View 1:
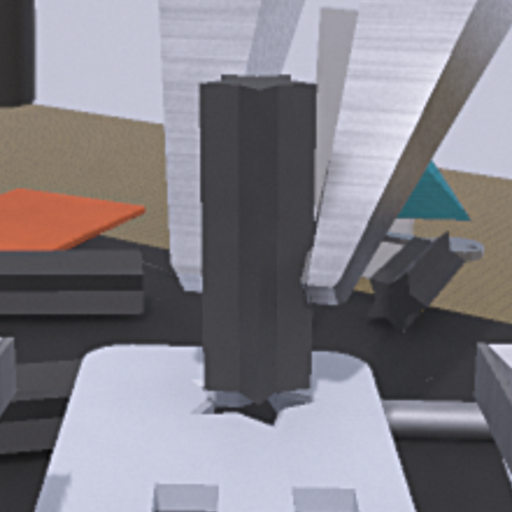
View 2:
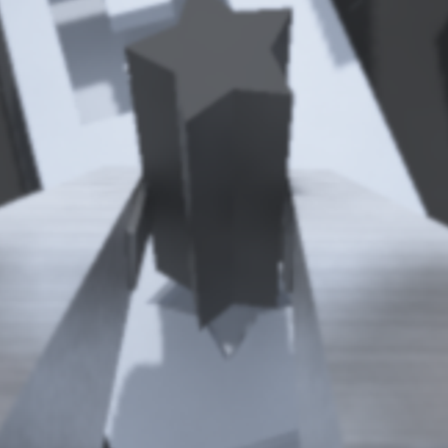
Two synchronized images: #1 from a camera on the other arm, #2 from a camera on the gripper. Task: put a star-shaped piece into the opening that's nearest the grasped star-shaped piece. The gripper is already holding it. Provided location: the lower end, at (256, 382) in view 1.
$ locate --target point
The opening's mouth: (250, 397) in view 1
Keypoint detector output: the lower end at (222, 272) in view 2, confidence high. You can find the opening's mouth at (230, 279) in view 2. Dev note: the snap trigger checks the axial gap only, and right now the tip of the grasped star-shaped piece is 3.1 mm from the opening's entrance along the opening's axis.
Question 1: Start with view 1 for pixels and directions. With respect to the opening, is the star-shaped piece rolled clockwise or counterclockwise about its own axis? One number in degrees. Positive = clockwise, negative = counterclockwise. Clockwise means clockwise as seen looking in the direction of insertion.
17.8
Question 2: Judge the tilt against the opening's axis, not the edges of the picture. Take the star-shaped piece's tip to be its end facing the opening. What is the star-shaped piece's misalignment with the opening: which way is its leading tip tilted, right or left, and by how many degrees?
Right, 2.5 degrees
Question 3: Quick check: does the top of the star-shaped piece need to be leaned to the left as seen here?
No.
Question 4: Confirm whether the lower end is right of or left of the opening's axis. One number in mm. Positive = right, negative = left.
1.1
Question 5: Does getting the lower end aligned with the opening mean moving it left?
yes
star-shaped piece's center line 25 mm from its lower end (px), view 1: (257, 254)
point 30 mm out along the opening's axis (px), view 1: (257, 244)
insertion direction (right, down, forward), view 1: [-0.05, 0.93, 0.36]
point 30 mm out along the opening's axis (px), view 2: (220, 183)
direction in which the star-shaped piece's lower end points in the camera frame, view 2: [-0.01, 0.52, 0.85]
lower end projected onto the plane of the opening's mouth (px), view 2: (223, 280)
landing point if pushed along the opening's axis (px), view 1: (256, 398)
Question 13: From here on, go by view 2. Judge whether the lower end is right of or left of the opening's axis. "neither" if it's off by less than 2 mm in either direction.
neither
